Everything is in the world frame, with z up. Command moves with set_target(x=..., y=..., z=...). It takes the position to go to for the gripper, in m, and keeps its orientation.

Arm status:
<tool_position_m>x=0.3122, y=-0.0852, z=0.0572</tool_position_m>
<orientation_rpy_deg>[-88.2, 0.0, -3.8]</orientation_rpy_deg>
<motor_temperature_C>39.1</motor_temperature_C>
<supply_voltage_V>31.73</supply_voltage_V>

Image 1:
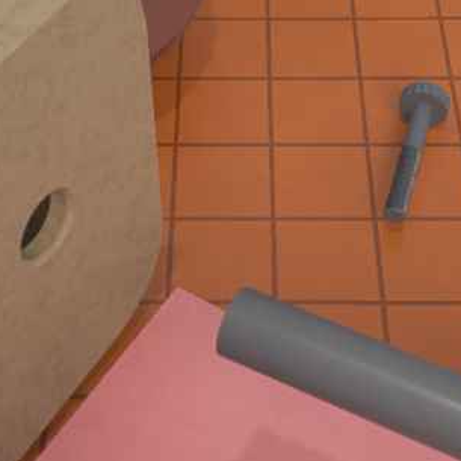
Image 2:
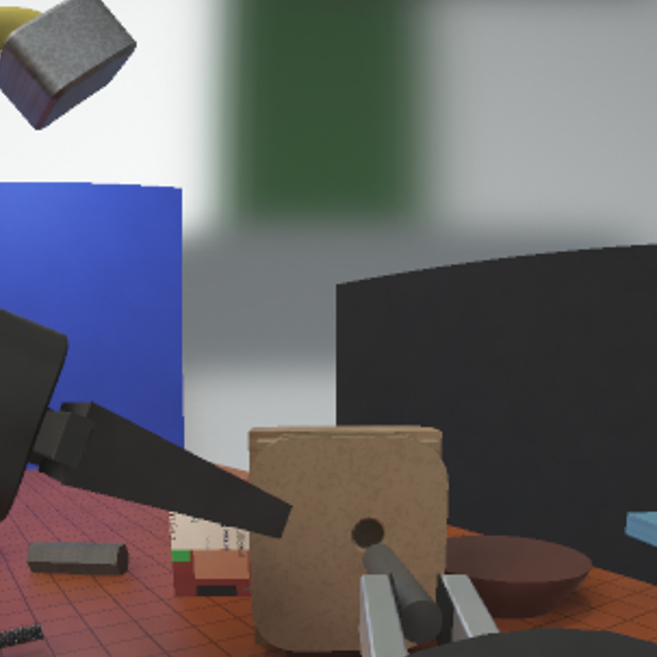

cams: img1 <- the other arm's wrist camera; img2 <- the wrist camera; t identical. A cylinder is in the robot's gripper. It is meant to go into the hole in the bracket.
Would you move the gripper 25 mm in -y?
set_target(x=0.3122, y=-0.1102, z=0.0572)
